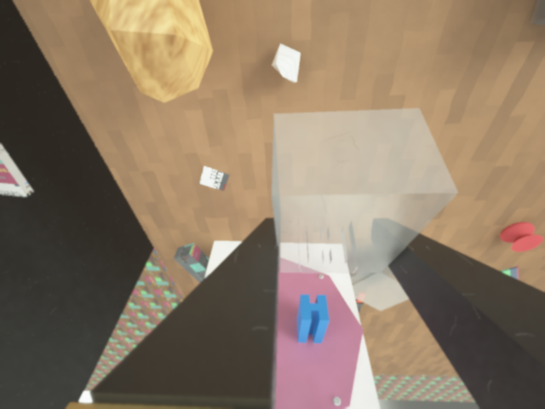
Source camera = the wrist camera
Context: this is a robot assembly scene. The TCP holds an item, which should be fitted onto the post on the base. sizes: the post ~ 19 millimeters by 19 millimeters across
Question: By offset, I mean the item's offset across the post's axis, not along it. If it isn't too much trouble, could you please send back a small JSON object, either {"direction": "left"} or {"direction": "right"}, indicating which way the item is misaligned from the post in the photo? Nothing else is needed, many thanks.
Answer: {"direction": "left"}
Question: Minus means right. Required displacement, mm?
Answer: -1.8 mm
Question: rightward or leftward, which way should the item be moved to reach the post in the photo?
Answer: rightward
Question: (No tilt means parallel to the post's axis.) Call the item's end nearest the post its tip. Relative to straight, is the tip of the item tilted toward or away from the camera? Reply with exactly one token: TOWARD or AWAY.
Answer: AWAY
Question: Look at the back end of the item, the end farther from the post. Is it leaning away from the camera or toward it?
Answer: Toward it
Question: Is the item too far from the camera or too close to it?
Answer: Too far from the camera, by 5.4 mm.
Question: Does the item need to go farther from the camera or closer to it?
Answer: Closer to the camera, by 5.4 mm.
